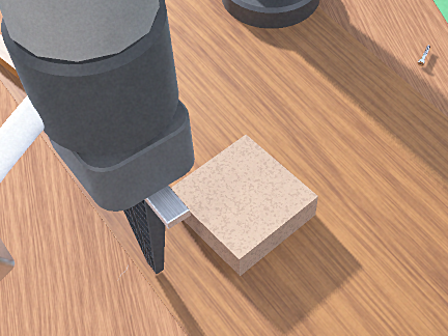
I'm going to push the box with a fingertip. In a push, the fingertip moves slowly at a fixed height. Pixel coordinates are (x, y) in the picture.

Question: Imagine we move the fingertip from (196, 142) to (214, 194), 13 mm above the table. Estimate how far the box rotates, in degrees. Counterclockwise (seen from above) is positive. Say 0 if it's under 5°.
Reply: 15
